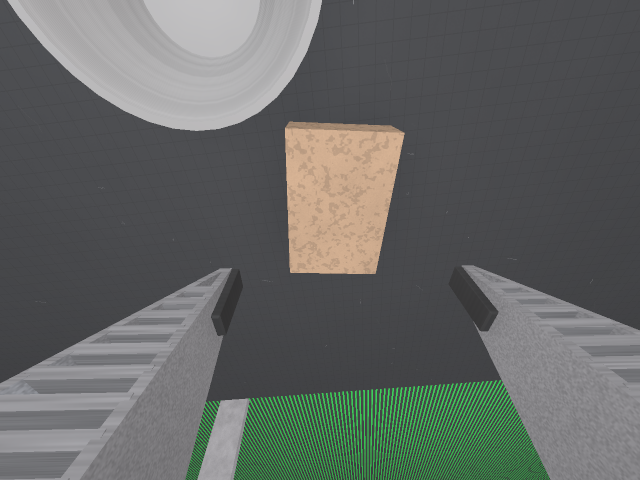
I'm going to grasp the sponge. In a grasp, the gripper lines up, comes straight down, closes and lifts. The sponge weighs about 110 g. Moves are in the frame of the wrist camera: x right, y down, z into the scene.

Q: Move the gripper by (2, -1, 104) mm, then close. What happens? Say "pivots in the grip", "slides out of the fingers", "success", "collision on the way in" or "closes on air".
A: success

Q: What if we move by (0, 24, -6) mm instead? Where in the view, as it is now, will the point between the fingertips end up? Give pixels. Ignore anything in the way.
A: (349, 357)

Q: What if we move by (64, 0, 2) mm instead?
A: (535, 275)

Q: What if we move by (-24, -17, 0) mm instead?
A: (273, 223)

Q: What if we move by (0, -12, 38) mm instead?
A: (338, 239)

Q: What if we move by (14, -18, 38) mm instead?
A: (367, 227)

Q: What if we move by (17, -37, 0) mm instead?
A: (398, 162)

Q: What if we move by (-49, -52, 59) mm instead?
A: (249, 170)
